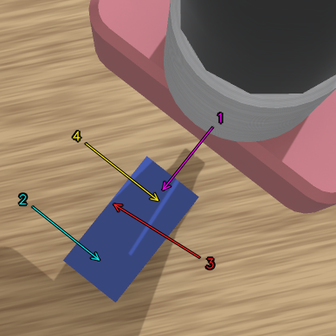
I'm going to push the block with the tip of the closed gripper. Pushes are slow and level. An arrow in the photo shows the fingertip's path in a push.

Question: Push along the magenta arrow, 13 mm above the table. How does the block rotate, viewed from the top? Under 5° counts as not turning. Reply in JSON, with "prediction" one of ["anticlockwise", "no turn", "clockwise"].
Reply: {"prediction": "no turn"}
